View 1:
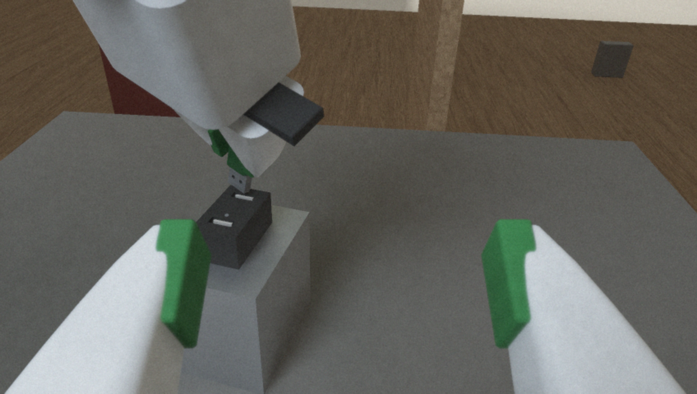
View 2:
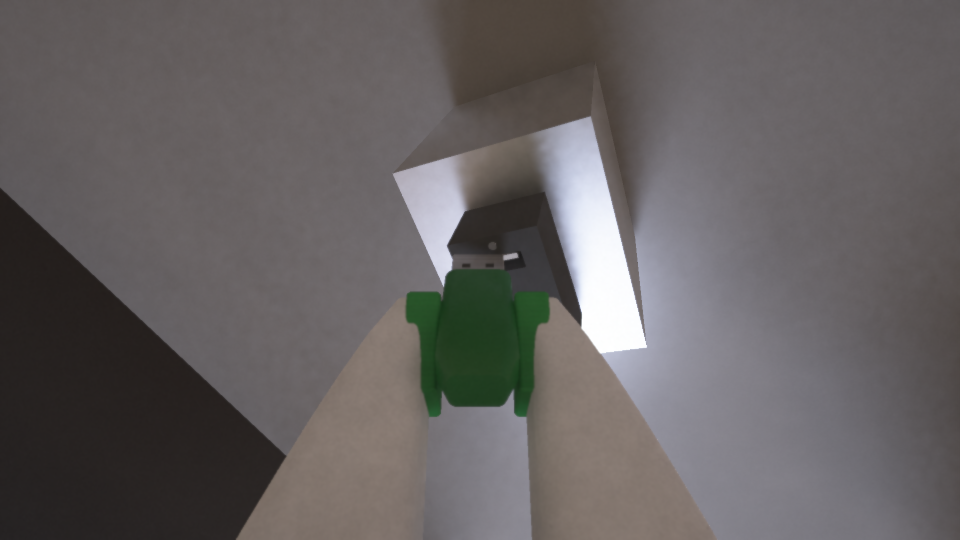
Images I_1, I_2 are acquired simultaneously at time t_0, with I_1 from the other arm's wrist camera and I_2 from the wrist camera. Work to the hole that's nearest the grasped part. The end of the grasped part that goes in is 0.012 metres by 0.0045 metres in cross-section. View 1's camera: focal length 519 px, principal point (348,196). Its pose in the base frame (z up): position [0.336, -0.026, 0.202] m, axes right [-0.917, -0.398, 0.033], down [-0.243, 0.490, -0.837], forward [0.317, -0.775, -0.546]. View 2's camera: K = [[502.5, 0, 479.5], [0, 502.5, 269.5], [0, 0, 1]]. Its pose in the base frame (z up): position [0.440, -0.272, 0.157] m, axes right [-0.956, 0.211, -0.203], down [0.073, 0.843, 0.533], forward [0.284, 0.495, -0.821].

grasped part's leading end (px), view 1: (238,186)
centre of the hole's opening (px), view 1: (243,196)
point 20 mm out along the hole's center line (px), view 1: (240,162)
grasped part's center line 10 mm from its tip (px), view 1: (241,170)
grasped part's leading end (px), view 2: (478,262)
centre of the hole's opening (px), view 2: (499,263)
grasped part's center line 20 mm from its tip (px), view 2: (477,307)
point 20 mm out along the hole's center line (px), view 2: (483,312)
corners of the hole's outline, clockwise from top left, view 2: (473,260), (520,250), (526,267), (479,276)
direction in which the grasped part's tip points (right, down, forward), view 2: [0.00, -0.48, 0.88]
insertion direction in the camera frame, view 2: [0.20, -0.53, 0.82]
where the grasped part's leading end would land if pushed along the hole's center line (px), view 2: (480,255)
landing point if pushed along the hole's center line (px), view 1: (239,191)

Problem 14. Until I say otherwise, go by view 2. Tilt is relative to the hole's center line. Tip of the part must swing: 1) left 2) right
2

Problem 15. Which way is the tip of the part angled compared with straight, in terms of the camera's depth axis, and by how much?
Away from the camera, 8°

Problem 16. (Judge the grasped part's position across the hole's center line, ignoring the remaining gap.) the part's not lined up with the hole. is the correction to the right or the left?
to the right

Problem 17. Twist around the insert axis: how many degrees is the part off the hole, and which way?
19°, clockwise

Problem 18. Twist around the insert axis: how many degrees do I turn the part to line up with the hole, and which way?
19°, counterclockwise

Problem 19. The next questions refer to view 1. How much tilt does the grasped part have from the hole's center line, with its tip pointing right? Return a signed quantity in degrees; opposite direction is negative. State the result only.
-11

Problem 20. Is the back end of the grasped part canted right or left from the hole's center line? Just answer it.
right
